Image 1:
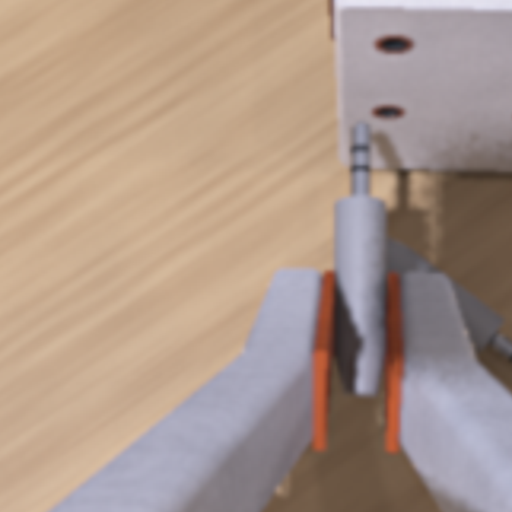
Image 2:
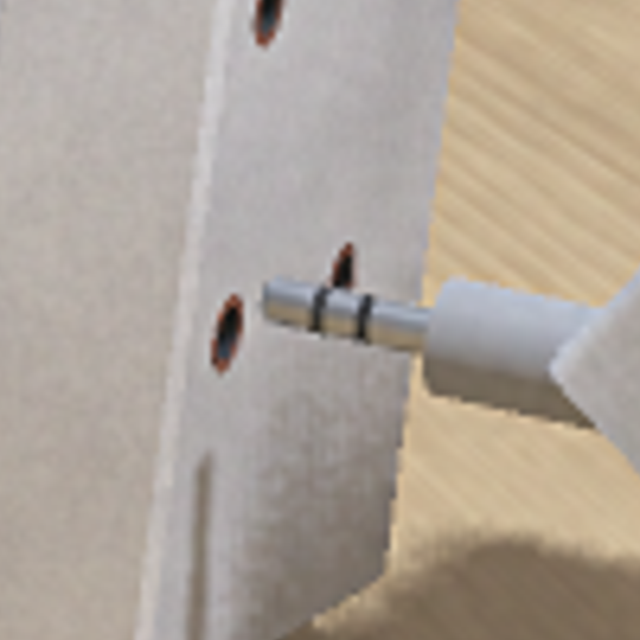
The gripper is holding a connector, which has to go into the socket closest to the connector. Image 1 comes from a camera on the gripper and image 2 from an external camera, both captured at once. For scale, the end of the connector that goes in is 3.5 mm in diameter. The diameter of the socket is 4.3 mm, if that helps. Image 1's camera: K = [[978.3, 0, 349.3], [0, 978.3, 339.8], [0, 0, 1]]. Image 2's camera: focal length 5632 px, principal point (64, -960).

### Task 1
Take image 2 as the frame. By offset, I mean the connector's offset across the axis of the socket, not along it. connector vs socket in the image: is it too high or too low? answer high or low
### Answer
high
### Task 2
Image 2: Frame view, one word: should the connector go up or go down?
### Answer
down
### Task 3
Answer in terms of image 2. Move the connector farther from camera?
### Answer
Yes
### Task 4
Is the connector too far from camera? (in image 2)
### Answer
No
